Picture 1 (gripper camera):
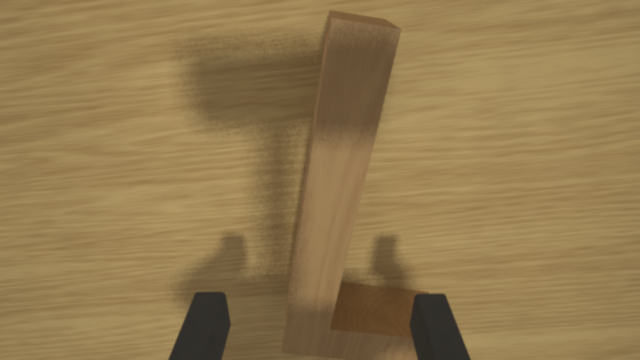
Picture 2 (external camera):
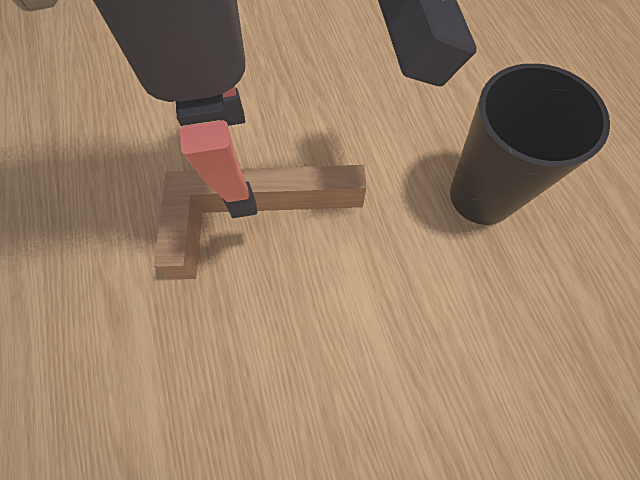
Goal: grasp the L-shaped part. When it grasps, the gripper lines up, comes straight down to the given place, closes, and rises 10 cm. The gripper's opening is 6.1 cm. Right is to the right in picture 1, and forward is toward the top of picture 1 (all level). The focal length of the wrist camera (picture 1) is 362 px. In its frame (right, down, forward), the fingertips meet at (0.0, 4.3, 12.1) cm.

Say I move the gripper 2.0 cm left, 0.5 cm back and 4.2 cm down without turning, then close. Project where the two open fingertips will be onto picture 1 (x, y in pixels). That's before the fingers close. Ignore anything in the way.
(206, 240) and (344, 241)

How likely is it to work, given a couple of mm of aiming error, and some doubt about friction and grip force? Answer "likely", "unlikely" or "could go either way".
could go either way

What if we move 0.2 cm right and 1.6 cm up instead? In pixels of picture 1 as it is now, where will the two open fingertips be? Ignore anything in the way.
(222, 353) and (429, 355)
